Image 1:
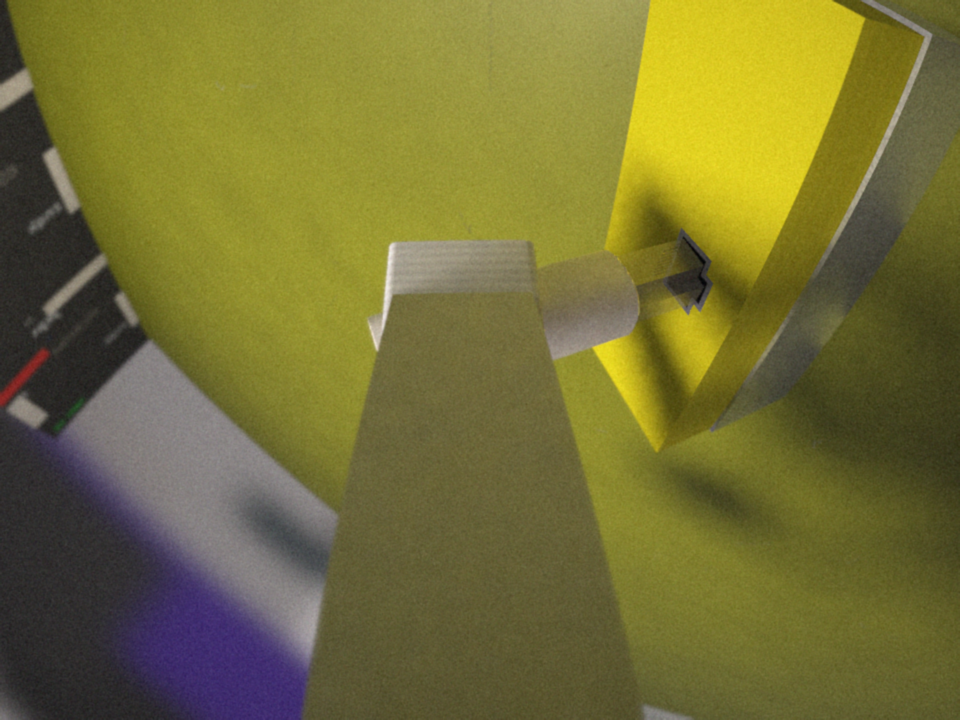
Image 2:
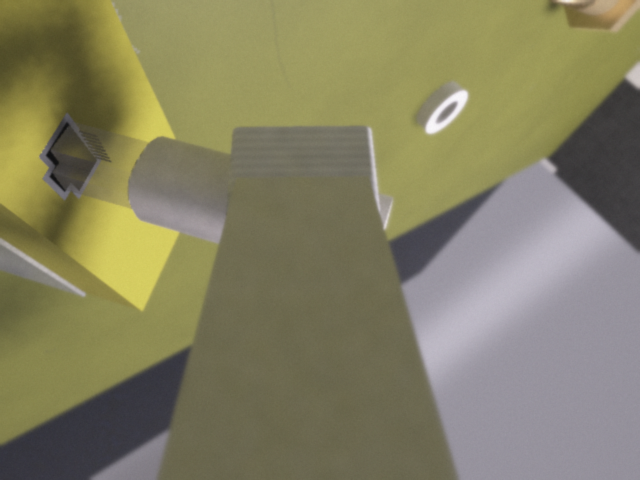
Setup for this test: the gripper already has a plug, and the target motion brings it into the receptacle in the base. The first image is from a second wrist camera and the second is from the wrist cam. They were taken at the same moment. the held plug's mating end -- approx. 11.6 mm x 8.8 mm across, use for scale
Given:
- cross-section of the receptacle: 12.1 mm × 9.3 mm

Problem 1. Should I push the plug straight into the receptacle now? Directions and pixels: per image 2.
Not yet. Twist the plug 7° counterclockwise, as seen from its rear end. Then push it straight in.
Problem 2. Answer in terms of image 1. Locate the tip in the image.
(683, 272)
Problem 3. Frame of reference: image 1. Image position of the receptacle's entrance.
(685, 272)
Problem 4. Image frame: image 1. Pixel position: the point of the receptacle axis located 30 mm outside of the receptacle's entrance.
(540, 314)
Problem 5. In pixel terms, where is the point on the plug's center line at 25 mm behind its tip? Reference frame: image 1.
(565, 307)
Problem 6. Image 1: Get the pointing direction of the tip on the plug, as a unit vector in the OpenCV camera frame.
[0.93, -0.30, 0.19]
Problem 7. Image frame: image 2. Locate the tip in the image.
(74, 157)
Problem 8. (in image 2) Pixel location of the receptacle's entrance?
(73, 158)
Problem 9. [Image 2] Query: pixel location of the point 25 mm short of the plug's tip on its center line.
(204, 193)
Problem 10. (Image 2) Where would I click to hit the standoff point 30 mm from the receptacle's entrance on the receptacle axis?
(230, 202)
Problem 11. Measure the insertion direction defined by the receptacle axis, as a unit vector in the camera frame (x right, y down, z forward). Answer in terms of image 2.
[-0.95, -0.27, 0.12]
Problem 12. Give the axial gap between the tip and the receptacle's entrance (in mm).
0.2 mm
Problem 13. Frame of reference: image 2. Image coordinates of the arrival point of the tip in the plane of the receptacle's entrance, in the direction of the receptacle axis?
(73, 157)
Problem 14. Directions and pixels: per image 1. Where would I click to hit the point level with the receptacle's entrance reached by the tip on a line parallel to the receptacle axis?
(684, 271)
